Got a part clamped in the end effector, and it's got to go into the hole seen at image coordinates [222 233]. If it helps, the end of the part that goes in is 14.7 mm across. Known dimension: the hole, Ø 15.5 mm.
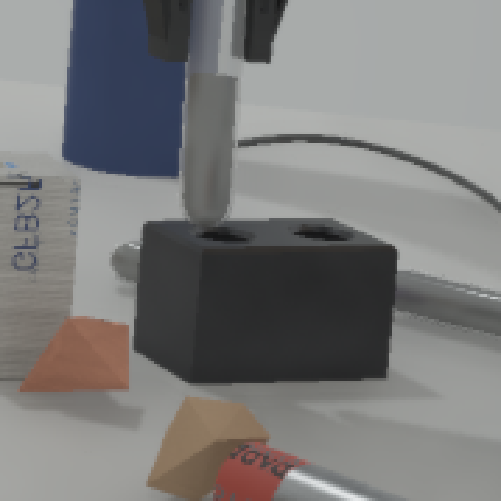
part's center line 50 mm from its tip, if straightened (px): (218, 47)
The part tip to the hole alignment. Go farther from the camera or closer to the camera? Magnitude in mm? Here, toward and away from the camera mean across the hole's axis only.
Unclear from this view: somewhere between 3.0 mm closer and 12.0 mm farther. I'd look again from closer, or from another side.
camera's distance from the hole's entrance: 68.7 cm
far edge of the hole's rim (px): (223, 228)
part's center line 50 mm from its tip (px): (215, 47)
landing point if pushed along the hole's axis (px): (203, 240)
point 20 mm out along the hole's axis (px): (228, 163)
